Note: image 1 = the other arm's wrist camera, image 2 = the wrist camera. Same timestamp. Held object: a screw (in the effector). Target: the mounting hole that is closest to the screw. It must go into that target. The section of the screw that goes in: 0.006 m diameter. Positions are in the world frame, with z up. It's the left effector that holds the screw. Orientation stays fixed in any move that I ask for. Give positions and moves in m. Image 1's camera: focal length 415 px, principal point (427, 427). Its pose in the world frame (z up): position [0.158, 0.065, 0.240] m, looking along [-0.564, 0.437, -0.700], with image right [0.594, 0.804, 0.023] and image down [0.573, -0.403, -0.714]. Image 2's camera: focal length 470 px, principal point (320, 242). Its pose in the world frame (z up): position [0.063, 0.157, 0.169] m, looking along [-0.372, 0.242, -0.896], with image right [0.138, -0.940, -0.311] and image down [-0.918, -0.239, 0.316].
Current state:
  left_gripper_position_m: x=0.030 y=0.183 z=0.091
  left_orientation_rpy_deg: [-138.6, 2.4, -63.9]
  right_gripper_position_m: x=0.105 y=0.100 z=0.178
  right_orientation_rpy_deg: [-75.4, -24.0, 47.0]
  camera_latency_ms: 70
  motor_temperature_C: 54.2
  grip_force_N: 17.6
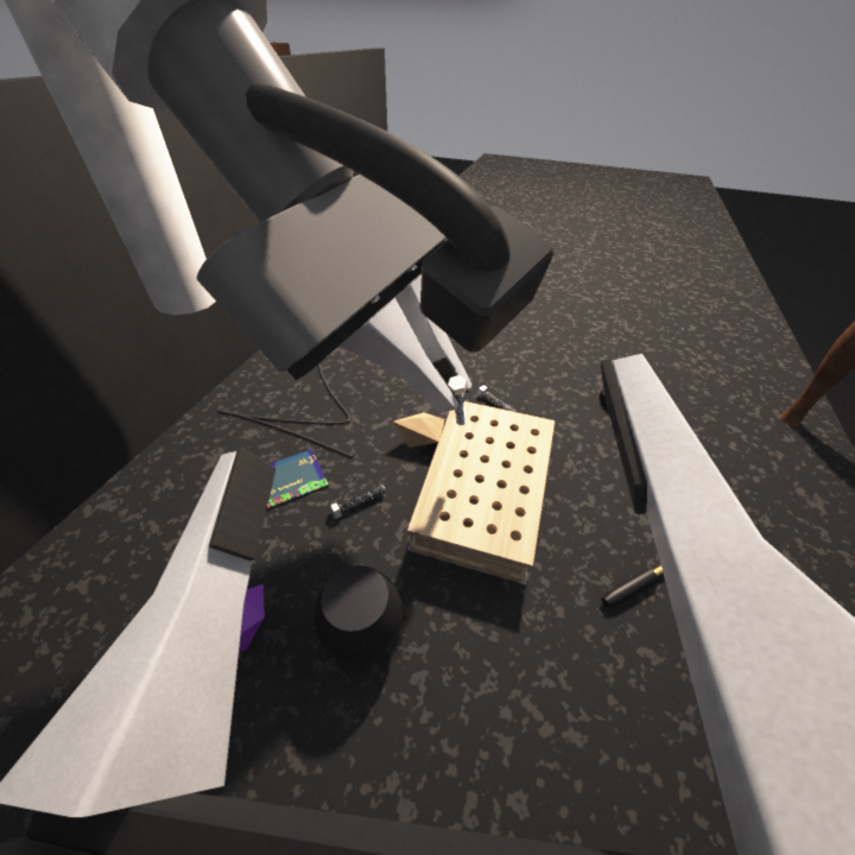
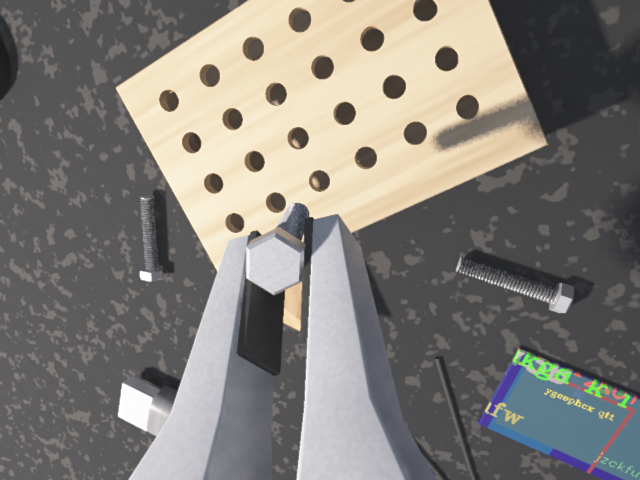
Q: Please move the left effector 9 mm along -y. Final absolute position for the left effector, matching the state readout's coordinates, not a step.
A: x=0.030 y=0.174 z=0.091
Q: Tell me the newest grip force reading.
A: 17.6 N
